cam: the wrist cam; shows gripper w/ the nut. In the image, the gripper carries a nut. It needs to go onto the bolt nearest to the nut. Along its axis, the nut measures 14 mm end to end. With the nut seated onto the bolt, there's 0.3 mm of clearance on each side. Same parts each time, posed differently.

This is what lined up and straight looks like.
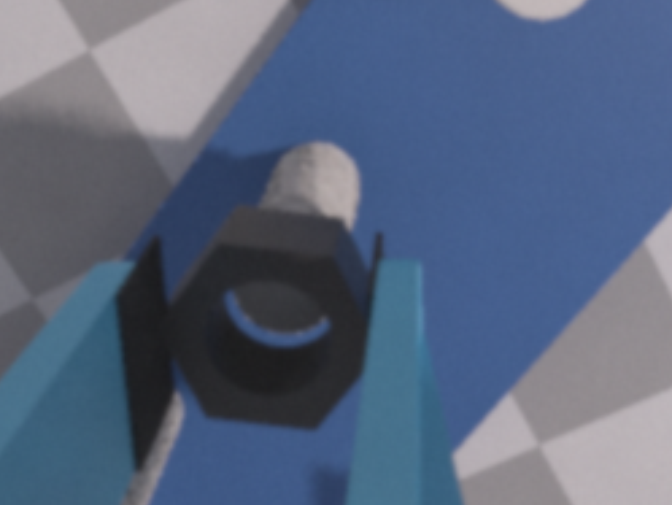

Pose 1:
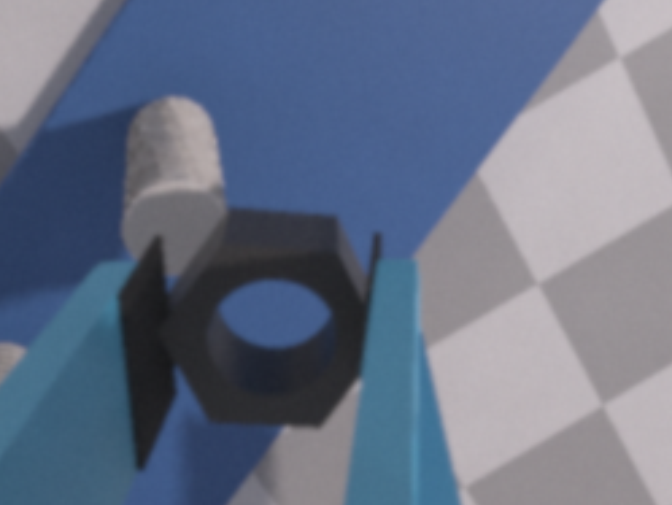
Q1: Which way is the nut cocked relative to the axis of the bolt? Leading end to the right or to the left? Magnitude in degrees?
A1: right, 8°
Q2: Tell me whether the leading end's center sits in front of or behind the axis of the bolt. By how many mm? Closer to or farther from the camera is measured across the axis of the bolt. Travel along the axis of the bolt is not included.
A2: behind, 6.4 mm
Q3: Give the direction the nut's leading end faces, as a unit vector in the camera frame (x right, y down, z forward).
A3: [-0.09, -0.29, 0.95]

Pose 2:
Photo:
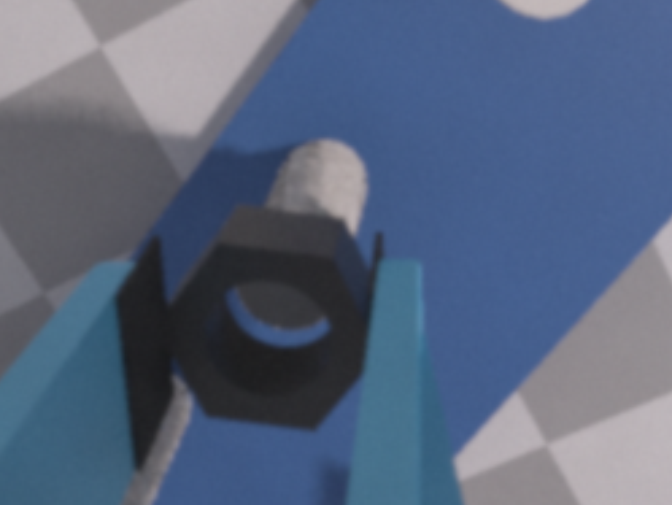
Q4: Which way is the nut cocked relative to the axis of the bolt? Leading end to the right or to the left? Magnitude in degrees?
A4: 0°
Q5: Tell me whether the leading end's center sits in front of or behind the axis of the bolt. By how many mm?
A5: behind, 0.1 mm
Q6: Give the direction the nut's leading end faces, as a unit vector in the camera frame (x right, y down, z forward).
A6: [0.05, -0.30, 0.95]

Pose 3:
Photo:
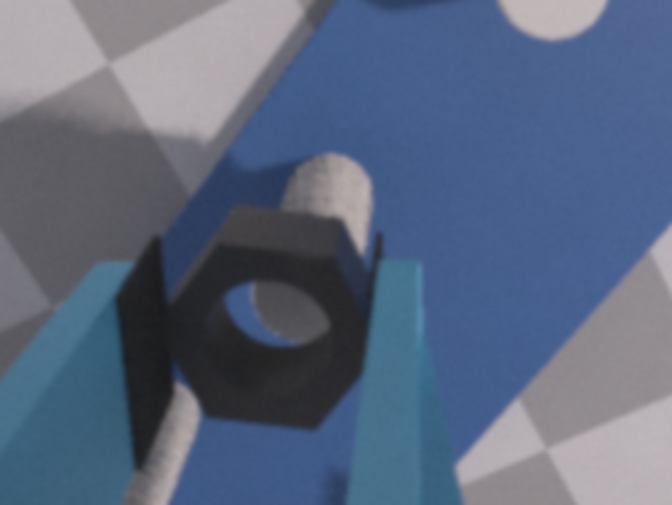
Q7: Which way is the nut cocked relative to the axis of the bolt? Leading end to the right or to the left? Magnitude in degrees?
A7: 0°
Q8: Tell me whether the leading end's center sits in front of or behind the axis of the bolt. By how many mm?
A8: in front, 3.0 mm
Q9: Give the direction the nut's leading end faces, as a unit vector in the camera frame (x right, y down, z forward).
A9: [0.02, -0.30, 0.95]
